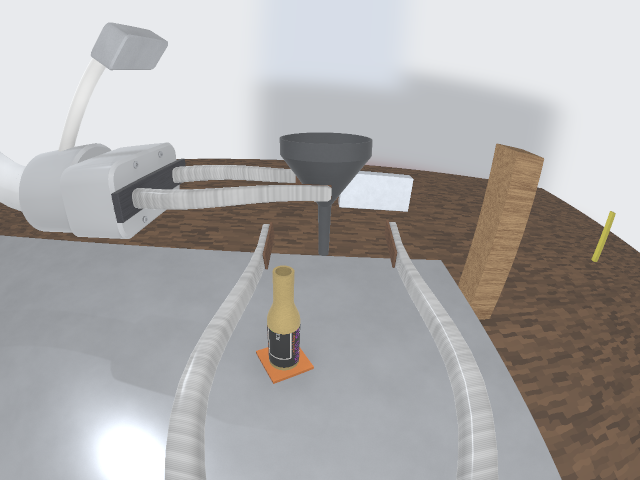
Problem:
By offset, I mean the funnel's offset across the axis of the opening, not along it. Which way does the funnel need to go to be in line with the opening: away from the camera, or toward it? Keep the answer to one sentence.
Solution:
It needs to go away from the camera.

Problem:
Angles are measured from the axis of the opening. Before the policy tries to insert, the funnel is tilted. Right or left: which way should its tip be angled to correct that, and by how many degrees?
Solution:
Left, 3 degrees

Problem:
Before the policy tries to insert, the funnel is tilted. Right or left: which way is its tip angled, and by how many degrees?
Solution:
Right, 3 degrees

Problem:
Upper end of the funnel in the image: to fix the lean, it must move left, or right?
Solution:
right

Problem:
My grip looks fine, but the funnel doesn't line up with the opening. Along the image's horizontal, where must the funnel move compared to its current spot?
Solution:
To the left of it.

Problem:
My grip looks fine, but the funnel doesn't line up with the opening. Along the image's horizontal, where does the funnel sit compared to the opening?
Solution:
To the right of it.
